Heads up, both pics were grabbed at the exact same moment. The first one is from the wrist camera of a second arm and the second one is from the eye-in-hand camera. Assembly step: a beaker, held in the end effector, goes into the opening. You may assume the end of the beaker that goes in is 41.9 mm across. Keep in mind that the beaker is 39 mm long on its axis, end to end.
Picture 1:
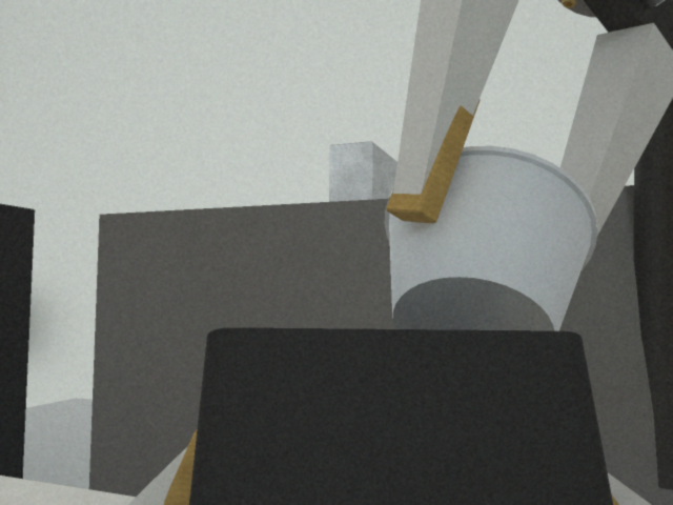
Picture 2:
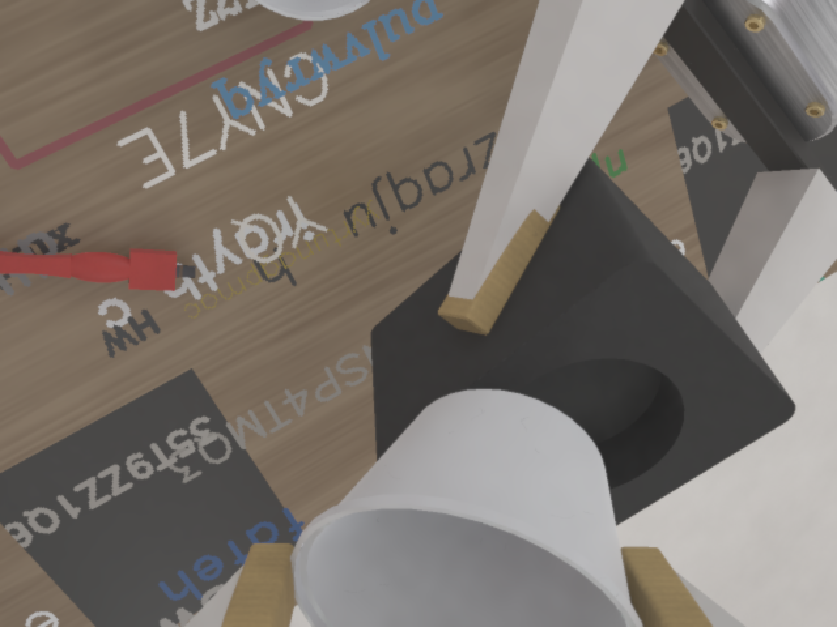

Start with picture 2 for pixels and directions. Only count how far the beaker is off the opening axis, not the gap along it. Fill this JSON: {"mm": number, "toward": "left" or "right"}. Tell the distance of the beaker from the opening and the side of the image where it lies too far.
{"mm": 19.8, "toward": "left"}

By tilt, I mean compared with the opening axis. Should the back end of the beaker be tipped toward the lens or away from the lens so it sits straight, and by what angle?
Away from the lens, 7°

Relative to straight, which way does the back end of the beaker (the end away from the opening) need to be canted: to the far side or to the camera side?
Far side

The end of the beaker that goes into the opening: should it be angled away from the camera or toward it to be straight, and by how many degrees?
Toward the camera, 7°

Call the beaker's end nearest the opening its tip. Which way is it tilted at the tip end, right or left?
right

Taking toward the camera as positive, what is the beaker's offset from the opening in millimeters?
16.5 mm

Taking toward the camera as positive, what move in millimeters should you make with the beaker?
-16.5 mm
